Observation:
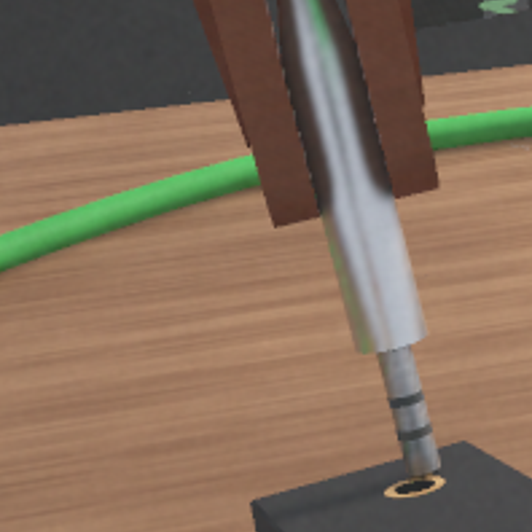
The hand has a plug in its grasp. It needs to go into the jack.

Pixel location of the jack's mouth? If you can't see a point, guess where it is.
[414, 487]

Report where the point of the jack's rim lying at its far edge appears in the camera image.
[413, 481]

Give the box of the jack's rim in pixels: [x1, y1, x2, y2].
[394, 480, 435, 494]

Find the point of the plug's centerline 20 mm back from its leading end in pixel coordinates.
[377, 283]

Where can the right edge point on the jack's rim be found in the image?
[435, 482]

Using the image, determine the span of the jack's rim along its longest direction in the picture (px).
42

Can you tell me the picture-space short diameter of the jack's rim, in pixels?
12

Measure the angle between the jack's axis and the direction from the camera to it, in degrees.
74

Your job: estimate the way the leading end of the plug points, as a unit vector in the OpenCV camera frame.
[0.21, 0.96, 0.20]

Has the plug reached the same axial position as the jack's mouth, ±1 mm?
yes

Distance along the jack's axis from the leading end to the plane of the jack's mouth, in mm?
0.2 mm

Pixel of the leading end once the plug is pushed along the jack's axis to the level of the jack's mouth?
[425, 476]

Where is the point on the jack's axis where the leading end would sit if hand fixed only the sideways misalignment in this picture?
[414, 485]

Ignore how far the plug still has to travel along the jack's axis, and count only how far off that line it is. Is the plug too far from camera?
Yes

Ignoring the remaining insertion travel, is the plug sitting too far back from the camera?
Yes.

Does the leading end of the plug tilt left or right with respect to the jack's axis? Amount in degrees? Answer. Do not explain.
3° right

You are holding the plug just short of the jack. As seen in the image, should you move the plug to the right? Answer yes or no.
No

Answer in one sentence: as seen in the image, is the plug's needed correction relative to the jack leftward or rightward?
Its needed correction is leftward.
